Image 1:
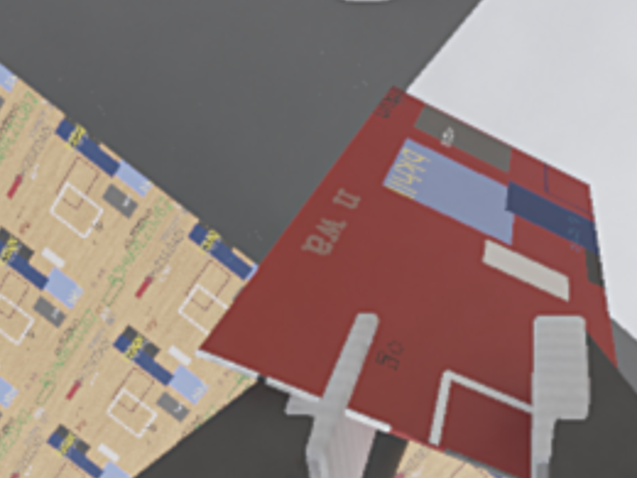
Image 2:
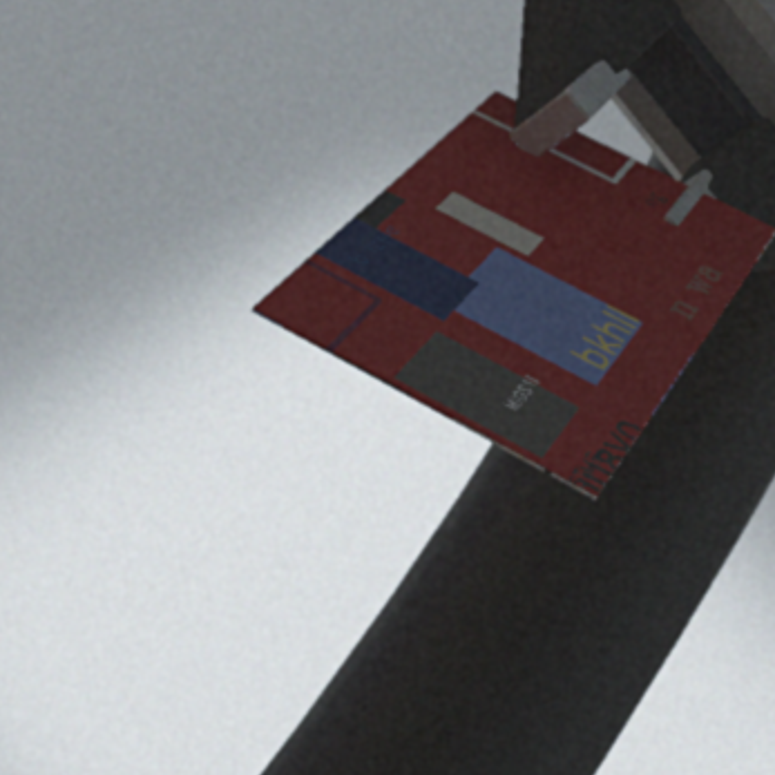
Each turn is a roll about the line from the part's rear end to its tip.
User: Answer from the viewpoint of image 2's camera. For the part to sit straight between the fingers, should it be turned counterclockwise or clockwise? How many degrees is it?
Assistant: 28 deg clockwise

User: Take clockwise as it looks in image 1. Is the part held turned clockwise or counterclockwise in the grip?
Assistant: clockwise

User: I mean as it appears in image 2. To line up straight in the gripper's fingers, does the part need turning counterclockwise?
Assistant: no
